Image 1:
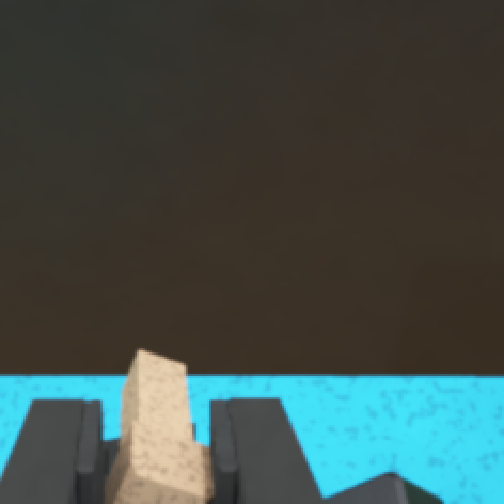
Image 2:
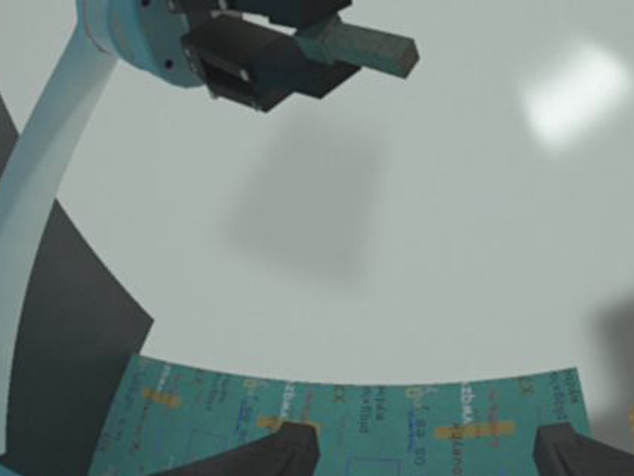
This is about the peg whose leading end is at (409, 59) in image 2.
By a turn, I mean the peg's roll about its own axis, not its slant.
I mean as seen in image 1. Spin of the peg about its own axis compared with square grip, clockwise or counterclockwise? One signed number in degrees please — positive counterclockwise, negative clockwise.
-22

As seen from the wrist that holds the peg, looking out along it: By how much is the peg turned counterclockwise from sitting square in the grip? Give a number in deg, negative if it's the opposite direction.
-22

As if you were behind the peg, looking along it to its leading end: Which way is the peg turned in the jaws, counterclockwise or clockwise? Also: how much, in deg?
clockwise, 22°
